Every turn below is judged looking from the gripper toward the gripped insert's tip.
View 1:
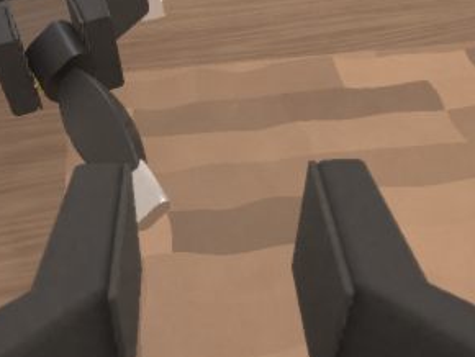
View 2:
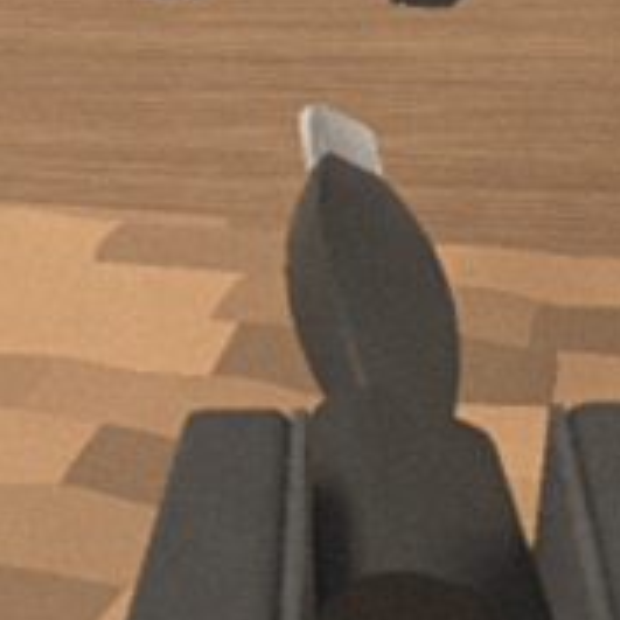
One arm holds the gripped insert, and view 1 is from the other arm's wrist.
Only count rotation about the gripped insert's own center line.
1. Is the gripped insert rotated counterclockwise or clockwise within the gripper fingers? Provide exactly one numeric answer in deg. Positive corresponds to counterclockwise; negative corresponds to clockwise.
-31
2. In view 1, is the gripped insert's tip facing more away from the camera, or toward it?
Toward
